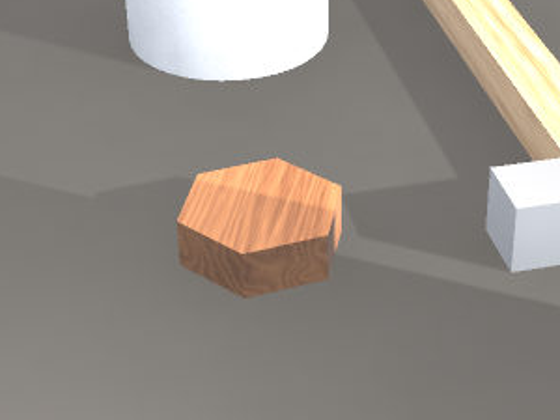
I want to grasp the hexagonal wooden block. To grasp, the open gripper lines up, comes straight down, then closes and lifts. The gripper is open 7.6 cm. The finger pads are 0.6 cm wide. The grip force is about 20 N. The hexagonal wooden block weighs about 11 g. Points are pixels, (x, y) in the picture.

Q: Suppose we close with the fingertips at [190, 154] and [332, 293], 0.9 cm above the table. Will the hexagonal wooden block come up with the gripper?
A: Yes
